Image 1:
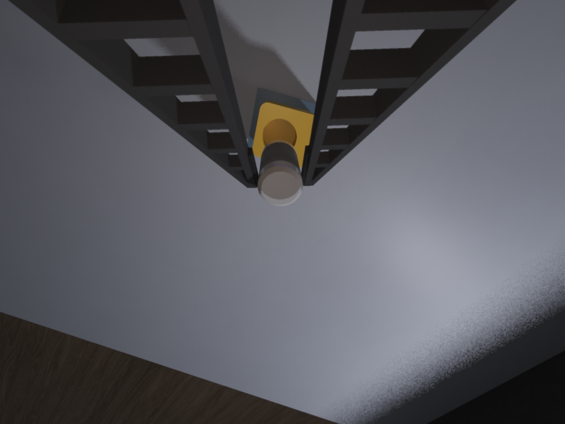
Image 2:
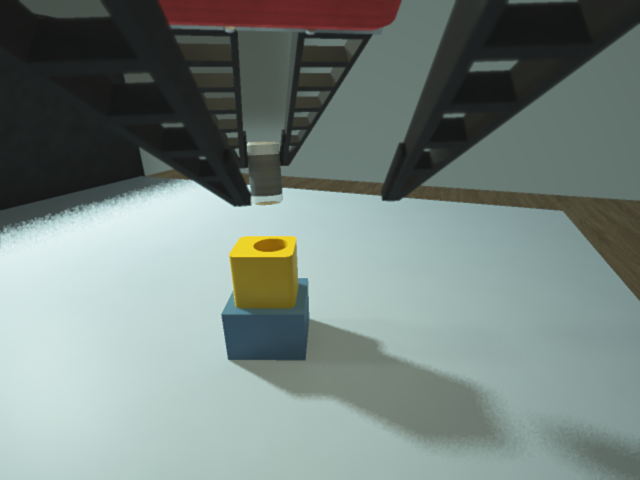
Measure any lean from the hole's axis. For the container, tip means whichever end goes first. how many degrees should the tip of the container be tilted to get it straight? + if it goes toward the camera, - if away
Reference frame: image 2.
-8°
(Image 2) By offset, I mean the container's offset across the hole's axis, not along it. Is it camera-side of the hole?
No.
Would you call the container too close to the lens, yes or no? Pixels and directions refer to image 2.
No
